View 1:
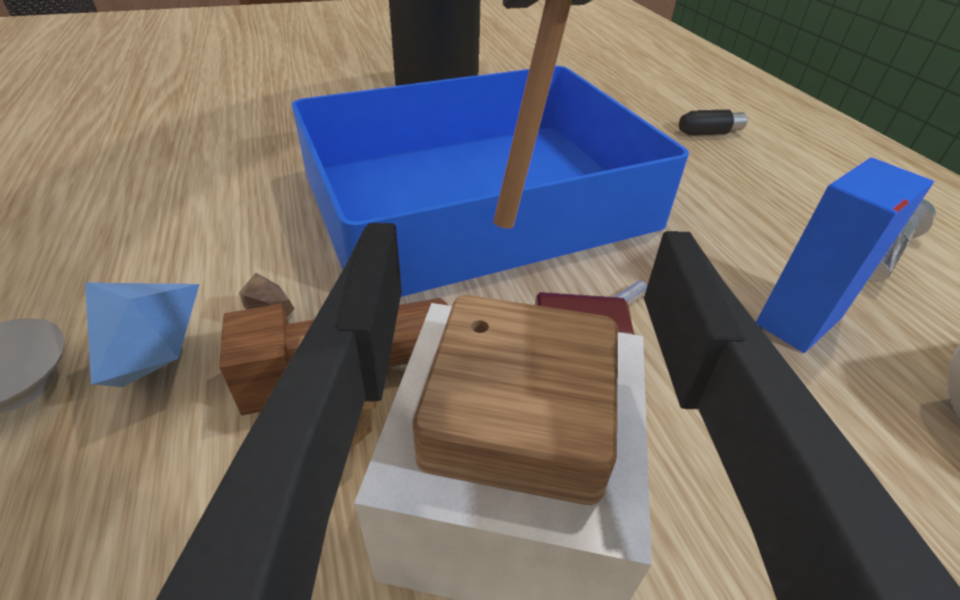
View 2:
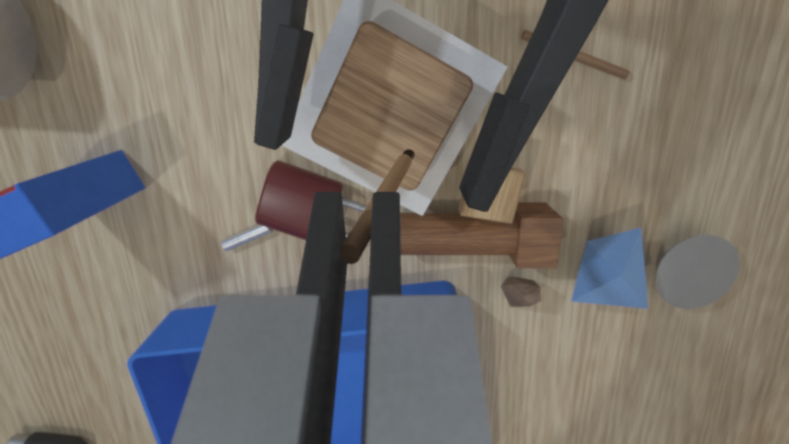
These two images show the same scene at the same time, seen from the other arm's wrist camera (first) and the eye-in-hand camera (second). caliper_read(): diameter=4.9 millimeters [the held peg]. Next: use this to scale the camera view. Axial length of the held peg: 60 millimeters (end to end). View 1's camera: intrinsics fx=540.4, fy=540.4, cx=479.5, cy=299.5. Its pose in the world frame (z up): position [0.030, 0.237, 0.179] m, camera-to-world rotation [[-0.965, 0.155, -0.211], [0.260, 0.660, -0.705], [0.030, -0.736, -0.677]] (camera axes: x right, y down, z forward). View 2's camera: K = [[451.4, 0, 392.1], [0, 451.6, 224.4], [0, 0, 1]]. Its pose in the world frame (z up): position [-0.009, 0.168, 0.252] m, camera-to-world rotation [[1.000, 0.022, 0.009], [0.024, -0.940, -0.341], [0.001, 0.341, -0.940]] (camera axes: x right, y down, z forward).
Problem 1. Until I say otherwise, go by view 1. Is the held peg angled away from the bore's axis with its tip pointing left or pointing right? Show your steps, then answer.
Tip at [503, 223]
30 mm back along its center line: [536, 90]
If it were straight, that would be at [512, 95]
The difference has a component of 24.7 px right
At about 5.02 px/mm, that's 24.7 / 5.02 = 4.9 mm
Its tail end leans asin(4.9 / 30) = 9° that way, so its tip points left
=> left
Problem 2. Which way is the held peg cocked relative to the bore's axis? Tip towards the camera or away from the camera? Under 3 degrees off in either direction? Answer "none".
towards
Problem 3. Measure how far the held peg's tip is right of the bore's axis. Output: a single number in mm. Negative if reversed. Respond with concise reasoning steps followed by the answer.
Tip at [503, 223], bore at [479, 326]
Gap along the axis ≈ 38.8 mm
Pushed straight in, it lands at [495, 338]
Its miss has a component of 16.0 px right
Scale that way ≈ 3.52 px/mm
Offset = 16.0 / 3.52 = 4.5 mm
=> 4.5
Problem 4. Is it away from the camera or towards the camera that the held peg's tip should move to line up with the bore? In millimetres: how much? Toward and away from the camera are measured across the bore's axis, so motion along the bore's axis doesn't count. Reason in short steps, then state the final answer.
Tip at [503, 223], bore at [479, 326]
Gap along the axis ≈ 38.8 mm
Pushed straight in, it lands at [495, 338]
Its miss has a component of 11.3 px towards the camera
Scale that way ≈ 2.54 px/mm
Offset = 11.3 / 2.54 = 4.4 mm
=> 4.4 mm away
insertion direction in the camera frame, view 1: [-0.03, 0.74, 0.68]
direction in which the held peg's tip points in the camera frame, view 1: [-0.20, 0.83, 0.52]
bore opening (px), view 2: [408, 155]
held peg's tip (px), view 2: [404, 161]
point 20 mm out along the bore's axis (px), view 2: [410, 166]
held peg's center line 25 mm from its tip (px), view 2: [386, 190]
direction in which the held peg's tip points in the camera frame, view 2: [0.22, -0.45, 0.87]
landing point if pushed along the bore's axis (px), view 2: [401, 141]
